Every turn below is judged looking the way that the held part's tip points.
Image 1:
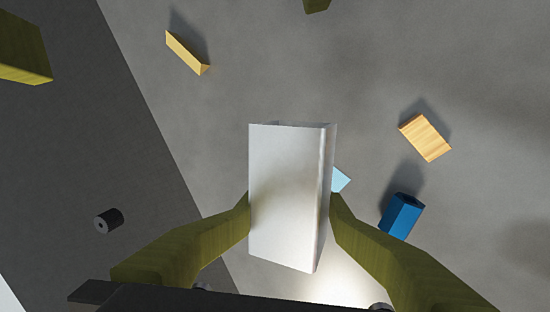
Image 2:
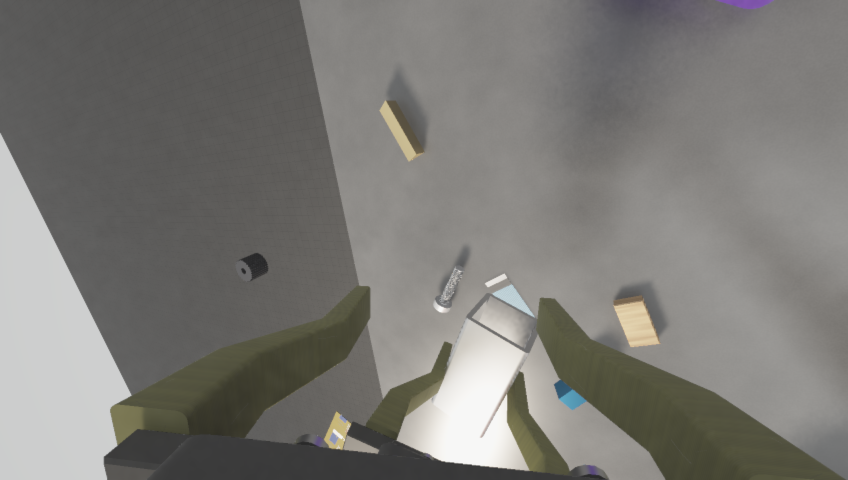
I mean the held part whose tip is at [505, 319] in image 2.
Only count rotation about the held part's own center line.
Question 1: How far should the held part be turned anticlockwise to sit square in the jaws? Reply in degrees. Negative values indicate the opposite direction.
-17
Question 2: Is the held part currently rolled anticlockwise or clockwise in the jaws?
anticlockwise
